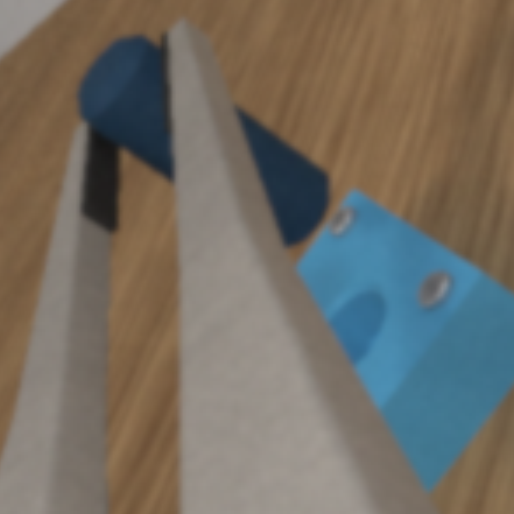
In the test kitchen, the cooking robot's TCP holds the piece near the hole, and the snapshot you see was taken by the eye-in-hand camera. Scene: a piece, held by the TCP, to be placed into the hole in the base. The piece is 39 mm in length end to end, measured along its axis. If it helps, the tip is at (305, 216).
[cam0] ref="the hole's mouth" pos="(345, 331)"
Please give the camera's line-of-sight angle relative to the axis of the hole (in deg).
59°
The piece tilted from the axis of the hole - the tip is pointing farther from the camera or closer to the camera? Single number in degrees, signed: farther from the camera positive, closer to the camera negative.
+4
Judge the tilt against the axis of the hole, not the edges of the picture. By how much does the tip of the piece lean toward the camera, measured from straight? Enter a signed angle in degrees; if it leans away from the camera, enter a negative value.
-4°
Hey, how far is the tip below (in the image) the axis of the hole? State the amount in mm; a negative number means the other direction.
-10.8
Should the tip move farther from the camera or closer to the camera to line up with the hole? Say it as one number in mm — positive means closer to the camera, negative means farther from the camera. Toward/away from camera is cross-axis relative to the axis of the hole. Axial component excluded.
+7.2
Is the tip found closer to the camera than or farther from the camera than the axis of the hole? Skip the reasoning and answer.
Farther
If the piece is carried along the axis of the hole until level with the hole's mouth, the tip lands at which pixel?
(366, 258)
